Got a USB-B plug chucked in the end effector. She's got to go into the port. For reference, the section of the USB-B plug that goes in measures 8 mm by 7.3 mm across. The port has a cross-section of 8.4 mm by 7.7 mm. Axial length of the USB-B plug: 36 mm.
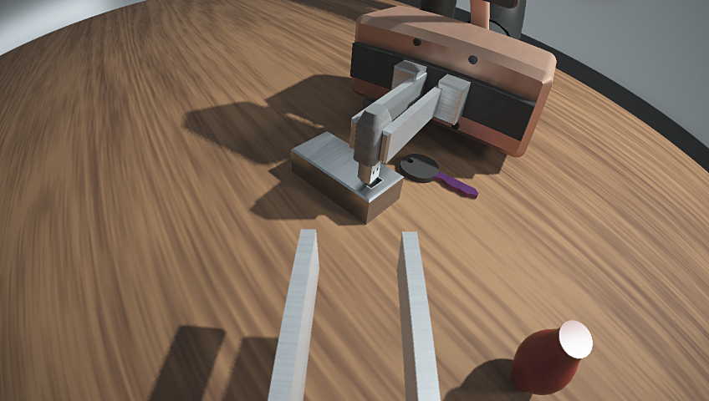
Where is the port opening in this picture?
(370, 180)
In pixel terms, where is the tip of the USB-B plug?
(367, 177)
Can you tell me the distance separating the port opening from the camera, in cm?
16.2 cm
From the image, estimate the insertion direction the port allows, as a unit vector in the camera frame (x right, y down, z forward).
[-0.07, 0.72, 0.69]
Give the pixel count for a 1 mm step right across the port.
2.1
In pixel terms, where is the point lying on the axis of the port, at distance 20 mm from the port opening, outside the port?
(375, 145)
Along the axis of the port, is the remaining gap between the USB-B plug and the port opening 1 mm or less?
No
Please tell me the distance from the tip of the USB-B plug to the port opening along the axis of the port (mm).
3.5 mm
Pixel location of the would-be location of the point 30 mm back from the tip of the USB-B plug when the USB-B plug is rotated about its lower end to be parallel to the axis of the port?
(374, 121)
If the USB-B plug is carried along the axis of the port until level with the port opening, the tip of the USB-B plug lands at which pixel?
(366, 183)
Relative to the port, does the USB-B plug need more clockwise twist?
Yes.
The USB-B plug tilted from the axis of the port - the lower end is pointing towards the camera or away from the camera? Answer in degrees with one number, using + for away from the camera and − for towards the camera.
0
